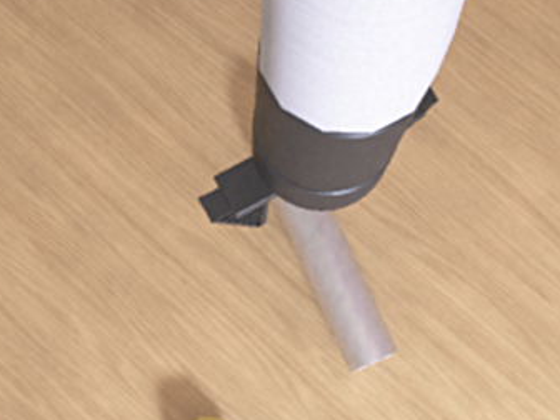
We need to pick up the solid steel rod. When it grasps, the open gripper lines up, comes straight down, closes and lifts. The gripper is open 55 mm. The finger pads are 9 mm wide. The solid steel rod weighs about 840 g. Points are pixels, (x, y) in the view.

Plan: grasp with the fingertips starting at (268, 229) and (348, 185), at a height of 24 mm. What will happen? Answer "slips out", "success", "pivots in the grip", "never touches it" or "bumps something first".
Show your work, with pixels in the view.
Way in: clear.
The fingers overlap it by 7 mm from their tips.
They meet a corner or a slope.
That's too steep for friction to hold.
Answer: slips out
